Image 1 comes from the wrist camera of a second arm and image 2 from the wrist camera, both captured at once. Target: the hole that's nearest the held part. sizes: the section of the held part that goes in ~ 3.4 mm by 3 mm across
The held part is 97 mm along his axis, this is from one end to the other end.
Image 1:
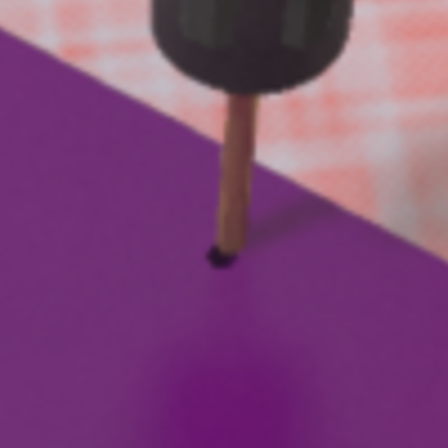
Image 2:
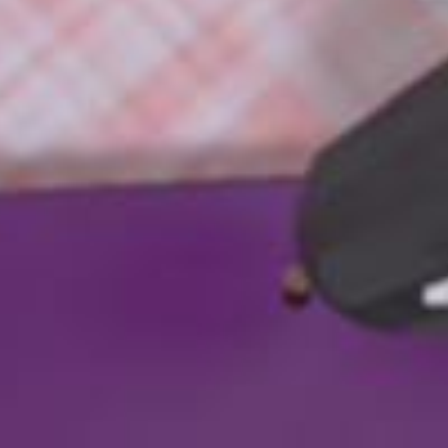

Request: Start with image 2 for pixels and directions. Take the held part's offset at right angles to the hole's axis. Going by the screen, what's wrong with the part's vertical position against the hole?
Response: It's high
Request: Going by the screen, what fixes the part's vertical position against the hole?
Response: Bring it lower
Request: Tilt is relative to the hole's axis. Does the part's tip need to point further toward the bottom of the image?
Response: No
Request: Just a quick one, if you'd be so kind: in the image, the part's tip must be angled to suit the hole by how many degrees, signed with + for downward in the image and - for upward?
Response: -3.0°
